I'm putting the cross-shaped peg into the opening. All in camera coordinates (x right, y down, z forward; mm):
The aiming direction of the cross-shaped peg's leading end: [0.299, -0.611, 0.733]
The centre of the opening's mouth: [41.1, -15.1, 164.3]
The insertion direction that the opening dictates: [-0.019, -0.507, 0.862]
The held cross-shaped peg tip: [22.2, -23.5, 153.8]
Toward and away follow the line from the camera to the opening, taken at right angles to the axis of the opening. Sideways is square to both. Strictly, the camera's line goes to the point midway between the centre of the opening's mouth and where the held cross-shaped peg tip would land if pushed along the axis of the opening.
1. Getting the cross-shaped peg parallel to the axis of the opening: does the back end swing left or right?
Right

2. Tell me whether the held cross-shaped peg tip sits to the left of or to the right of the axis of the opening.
Left

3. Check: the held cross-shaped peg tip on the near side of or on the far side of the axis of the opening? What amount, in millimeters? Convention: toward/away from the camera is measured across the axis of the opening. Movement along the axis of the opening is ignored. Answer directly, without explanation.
Near side, 20 mm
